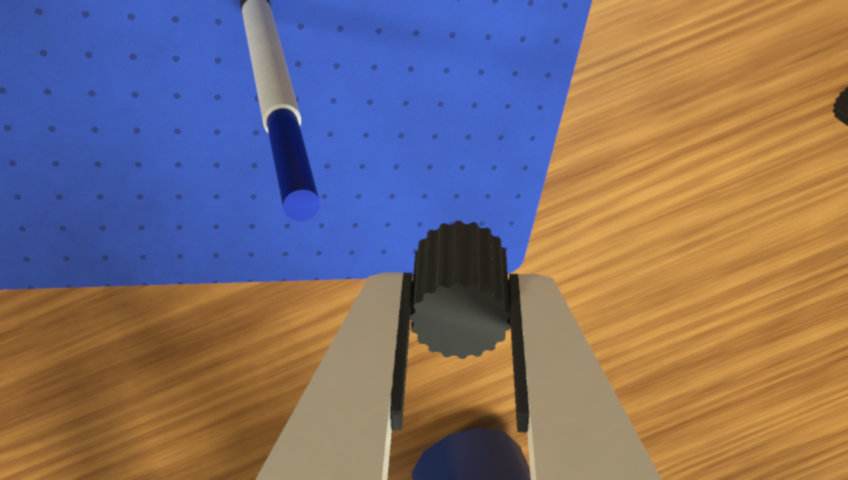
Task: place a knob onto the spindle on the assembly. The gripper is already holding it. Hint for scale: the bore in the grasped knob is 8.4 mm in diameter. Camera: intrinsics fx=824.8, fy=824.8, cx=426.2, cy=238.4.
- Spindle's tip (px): [301, 205]
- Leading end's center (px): [460, 257]
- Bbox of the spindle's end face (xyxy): [283, 189, 320, 221]
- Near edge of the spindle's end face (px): [295, 191]
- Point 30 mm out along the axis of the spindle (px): [321, 290]
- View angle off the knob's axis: 38 deg
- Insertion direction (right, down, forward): [-0.24, -0.57, 0.79]
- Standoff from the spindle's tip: 24.6 mm
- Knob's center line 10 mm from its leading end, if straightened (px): [475, 288]
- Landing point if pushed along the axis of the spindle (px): [430, 194]
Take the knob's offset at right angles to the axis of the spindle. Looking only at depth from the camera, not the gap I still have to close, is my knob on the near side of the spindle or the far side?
It's on the far side.
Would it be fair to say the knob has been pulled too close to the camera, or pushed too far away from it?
pushed
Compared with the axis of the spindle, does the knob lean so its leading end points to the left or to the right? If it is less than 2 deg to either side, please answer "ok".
Right
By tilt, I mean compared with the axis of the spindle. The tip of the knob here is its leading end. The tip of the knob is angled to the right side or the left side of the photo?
It is angled to the right side.
